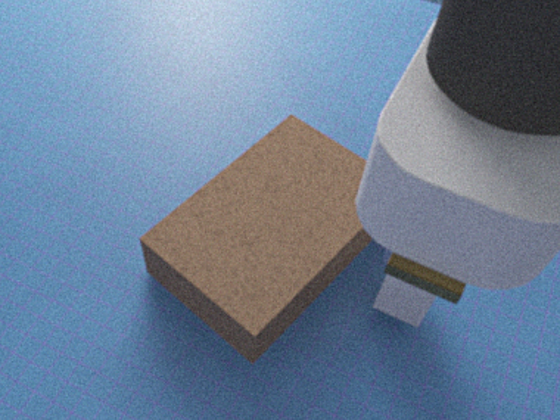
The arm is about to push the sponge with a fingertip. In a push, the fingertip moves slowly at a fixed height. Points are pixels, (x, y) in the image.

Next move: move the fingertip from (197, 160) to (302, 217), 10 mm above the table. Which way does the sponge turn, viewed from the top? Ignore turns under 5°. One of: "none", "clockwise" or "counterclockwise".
clockwise

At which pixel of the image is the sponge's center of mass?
(273, 228)
